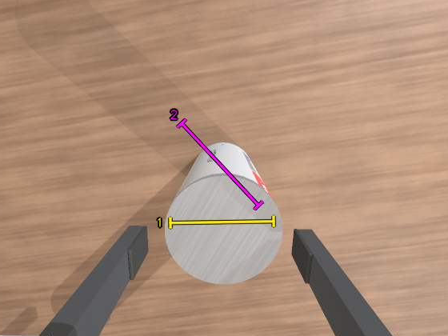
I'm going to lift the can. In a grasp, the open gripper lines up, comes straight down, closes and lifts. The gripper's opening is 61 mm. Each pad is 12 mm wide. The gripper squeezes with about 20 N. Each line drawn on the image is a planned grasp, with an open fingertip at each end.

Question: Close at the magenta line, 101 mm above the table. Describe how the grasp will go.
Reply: A finger hits the can on the way in.
